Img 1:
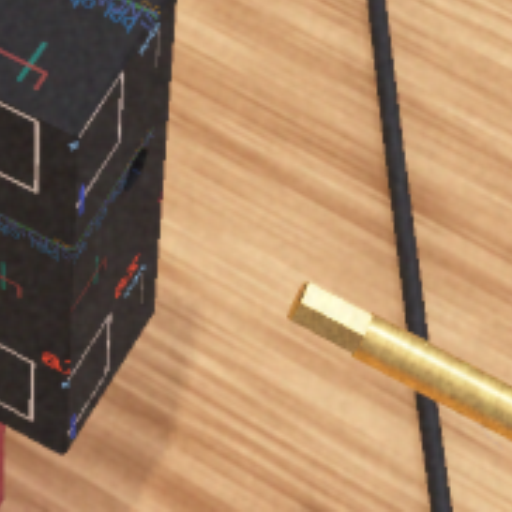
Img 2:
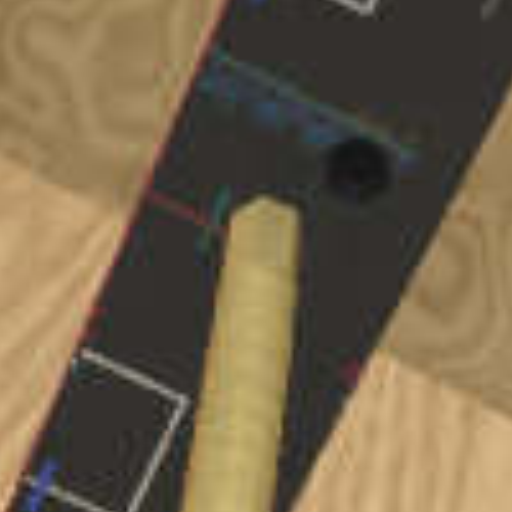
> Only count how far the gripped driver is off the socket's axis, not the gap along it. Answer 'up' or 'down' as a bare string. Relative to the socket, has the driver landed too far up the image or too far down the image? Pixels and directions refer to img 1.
down

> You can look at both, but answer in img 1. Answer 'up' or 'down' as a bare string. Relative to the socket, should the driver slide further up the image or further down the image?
up

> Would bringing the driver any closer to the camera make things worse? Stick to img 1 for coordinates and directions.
Yes

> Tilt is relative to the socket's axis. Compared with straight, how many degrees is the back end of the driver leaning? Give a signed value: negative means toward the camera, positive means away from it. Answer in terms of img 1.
+17°

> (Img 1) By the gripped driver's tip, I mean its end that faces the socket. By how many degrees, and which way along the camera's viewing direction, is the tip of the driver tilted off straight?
17° toward the camera
